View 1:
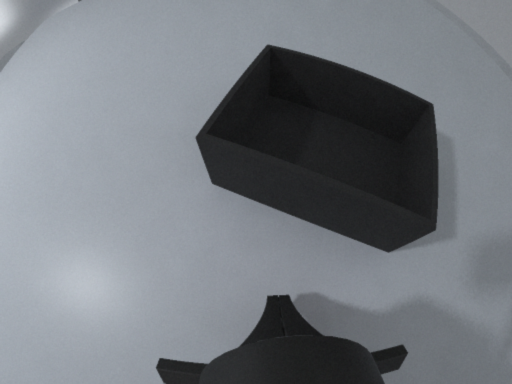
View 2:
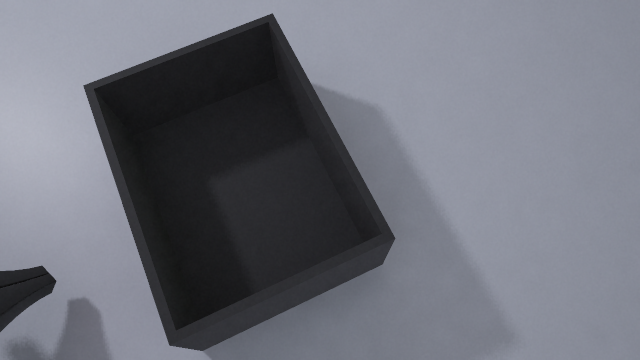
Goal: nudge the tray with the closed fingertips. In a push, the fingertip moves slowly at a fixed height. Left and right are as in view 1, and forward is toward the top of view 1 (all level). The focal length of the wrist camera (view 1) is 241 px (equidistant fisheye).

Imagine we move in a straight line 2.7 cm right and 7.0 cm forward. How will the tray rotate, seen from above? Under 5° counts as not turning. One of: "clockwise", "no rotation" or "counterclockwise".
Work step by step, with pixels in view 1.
The push goes from [277, 300] to [318, 178].
In view 1, it goes mostly up.
The center of mass is at [328, 144]. Projected to the push's height, it's at [327, 148].
The push's line passes through the center of mass.
Pushing up, through the center of mass, slides it with almost no turn.
Answer: no rotation

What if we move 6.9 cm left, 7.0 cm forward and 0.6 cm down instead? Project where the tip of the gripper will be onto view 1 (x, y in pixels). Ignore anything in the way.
[166, 184]
